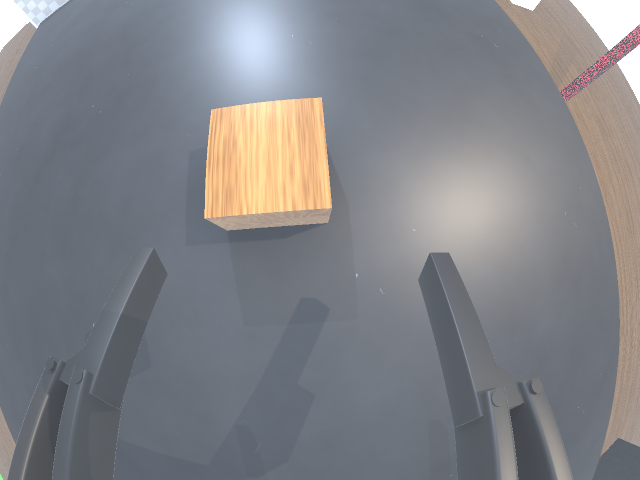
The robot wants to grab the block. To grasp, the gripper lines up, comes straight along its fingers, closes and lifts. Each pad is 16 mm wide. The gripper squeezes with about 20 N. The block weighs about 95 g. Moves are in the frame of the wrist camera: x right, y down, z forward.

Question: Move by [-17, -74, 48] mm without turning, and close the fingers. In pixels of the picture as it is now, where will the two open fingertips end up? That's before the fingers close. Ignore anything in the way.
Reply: [186, 134] and [359, 130]

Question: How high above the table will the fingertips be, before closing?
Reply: 27 mm

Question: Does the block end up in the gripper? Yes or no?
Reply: Yes

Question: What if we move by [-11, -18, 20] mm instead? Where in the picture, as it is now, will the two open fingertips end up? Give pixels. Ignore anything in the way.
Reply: [165, 220] and [384, 222]
